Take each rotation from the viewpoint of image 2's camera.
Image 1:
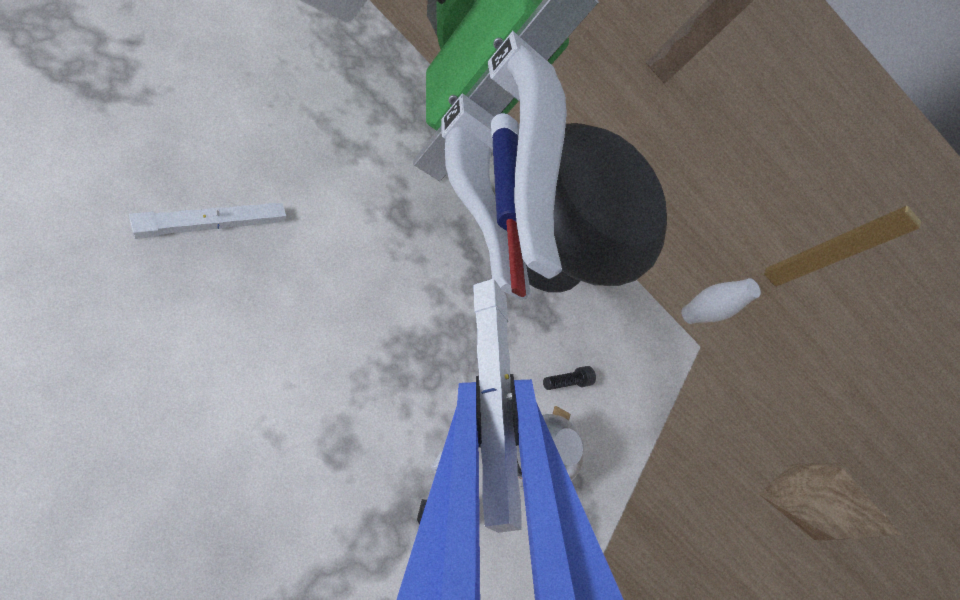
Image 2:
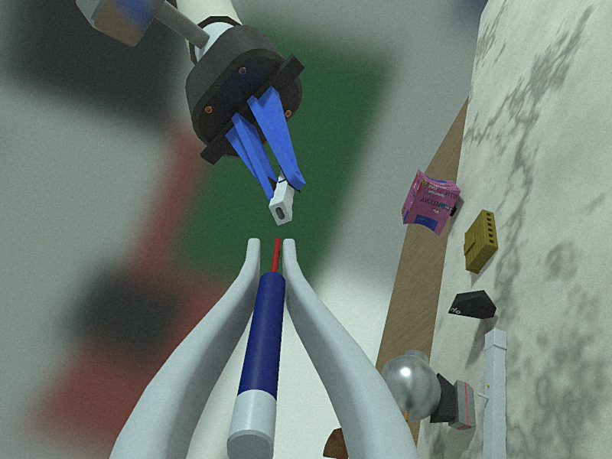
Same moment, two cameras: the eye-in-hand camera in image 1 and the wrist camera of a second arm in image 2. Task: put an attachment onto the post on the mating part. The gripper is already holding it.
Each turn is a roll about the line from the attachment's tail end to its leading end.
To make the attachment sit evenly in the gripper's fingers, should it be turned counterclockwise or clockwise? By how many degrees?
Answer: 21.9 degrees counterclockwise
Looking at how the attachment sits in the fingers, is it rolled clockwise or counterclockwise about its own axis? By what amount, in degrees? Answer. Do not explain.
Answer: 21.9 degrees clockwise
